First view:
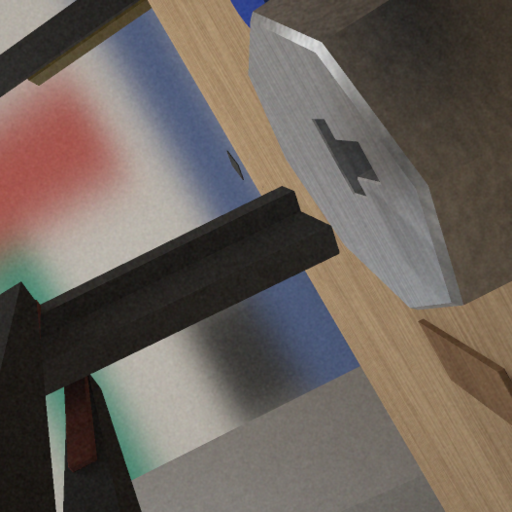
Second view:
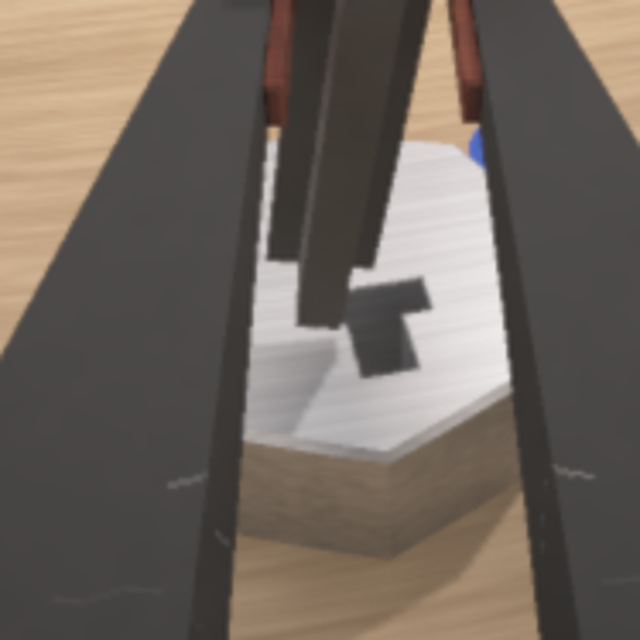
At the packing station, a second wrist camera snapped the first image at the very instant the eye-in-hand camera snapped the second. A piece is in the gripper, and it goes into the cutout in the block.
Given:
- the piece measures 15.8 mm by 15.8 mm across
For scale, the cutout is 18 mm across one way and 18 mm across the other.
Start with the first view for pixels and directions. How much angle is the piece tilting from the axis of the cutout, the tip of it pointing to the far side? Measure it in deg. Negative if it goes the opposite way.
11
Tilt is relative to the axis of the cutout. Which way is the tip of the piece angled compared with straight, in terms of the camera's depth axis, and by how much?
Away from the camera, 11°
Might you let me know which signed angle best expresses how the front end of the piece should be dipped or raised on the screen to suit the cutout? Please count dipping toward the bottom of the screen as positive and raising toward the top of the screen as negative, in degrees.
-4°
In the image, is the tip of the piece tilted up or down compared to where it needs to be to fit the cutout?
down
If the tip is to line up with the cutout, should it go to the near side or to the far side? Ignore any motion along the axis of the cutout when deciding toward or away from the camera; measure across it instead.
Near side
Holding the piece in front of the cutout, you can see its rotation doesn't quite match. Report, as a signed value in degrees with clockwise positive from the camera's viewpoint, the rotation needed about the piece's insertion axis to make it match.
-11 degrees
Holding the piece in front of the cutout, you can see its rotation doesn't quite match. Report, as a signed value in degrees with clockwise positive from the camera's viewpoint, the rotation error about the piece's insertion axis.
+11 degrees
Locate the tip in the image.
(313, 227)
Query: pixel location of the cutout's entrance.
(349, 160)
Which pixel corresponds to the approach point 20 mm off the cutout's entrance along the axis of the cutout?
(256, 214)
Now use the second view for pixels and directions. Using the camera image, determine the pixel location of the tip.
(319, 284)
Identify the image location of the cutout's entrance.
(377, 328)
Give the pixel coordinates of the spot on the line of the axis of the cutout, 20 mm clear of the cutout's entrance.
(375, 236)
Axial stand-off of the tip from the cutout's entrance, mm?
12 mm
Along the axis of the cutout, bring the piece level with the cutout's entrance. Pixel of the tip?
(322, 336)
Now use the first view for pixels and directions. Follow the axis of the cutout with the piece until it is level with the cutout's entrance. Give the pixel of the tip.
(369, 196)
